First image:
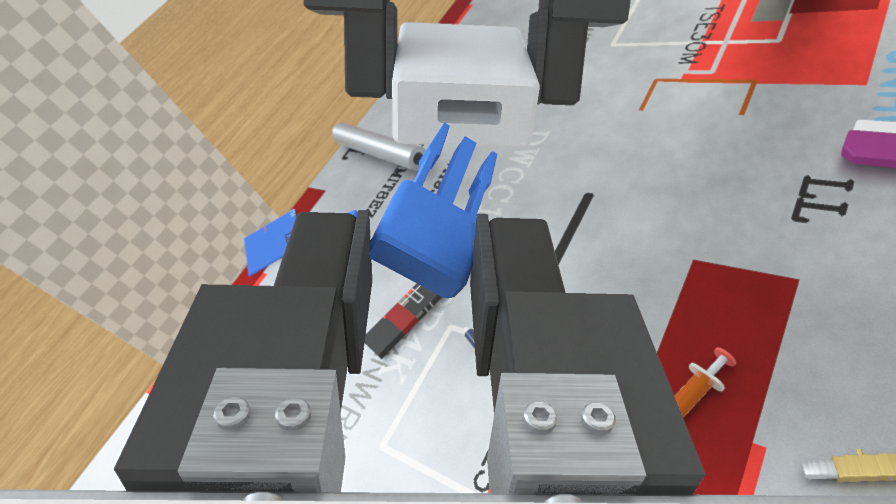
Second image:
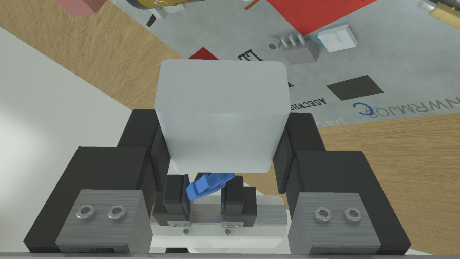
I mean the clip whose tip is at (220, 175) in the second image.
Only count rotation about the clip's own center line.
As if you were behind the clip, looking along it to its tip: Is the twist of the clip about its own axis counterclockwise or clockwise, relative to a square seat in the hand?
clockwise
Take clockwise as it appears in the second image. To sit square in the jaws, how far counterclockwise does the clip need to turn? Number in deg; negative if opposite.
-23
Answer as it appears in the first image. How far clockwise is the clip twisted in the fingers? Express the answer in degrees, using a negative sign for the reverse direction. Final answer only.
+23
